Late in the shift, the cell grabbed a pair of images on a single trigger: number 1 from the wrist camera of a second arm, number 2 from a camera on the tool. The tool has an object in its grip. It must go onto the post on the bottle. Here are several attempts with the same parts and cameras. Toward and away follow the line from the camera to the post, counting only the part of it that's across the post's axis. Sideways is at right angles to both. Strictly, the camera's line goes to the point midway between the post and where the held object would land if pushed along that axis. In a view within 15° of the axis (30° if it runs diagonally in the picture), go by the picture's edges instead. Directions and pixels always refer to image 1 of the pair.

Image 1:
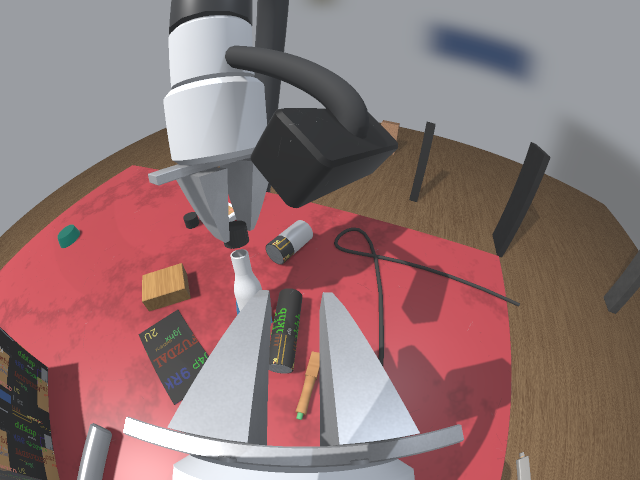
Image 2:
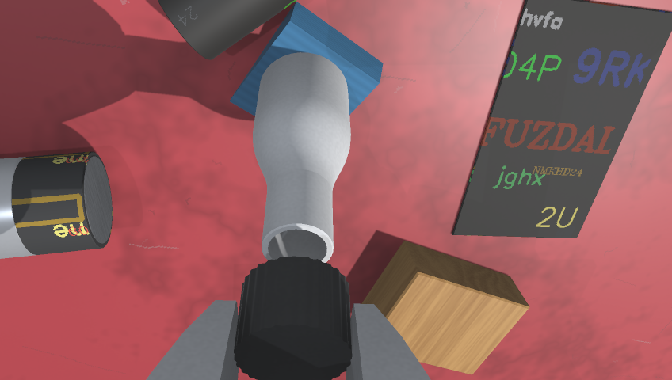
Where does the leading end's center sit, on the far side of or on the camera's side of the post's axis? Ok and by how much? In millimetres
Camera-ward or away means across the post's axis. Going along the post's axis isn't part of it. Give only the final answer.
0.0 mm
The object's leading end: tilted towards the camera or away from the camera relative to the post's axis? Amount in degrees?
0°
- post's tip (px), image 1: [239, 253]
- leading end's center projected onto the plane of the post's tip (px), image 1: [239, 253]

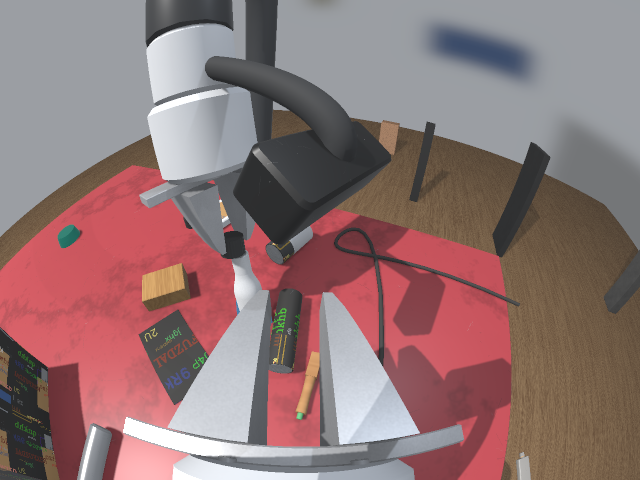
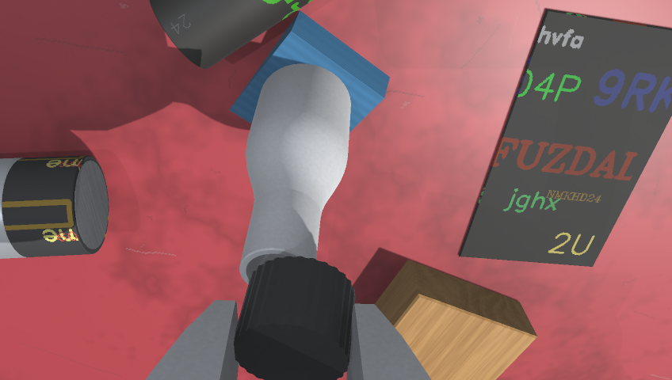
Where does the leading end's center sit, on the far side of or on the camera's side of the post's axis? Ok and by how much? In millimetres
camera's side, 2.5 mm
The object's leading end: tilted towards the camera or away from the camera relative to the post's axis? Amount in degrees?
towards, 1°
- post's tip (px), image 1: [239, 253]
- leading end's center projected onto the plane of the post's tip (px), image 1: [233, 256]

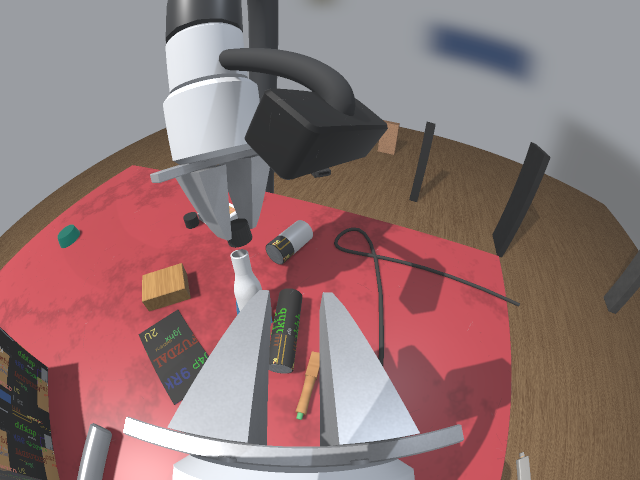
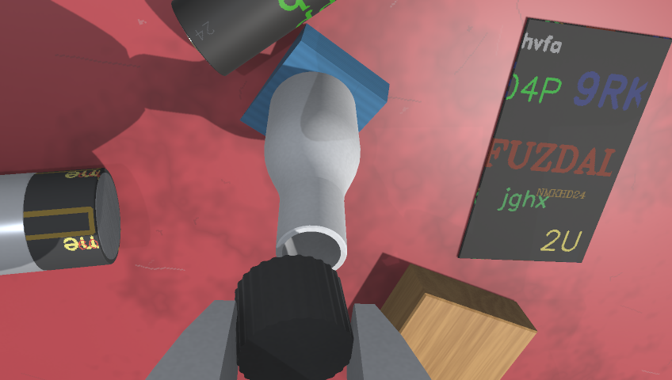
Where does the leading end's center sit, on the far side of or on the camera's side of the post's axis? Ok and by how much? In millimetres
far side, 2.7 mm
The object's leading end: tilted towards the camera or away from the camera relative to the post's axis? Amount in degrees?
away, 3°
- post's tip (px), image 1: [239, 253]
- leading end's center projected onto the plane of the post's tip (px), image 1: [242, 251]

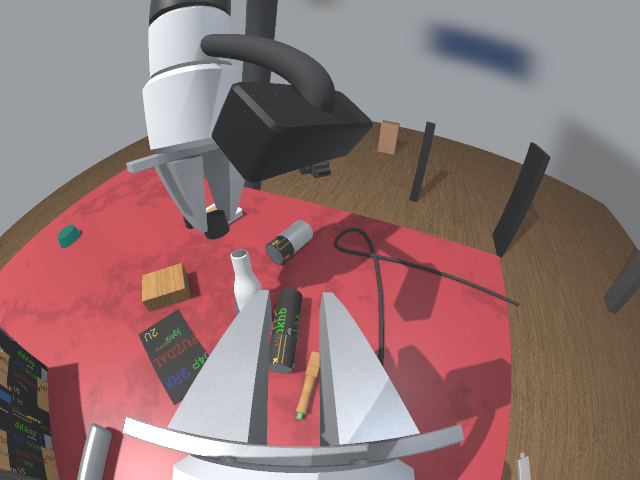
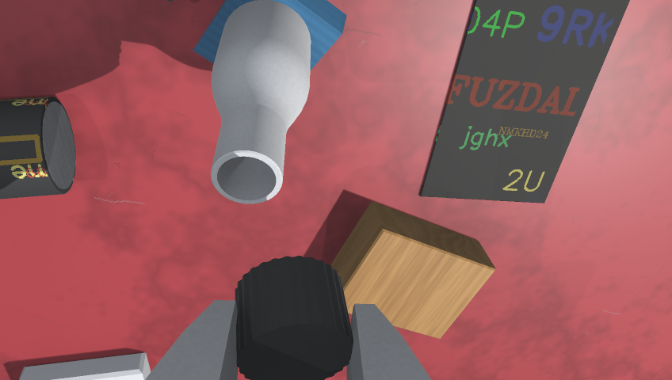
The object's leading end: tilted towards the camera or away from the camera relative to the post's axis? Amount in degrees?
away, 4°
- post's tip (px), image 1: [239, 253]
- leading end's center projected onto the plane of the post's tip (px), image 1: [223, 255]
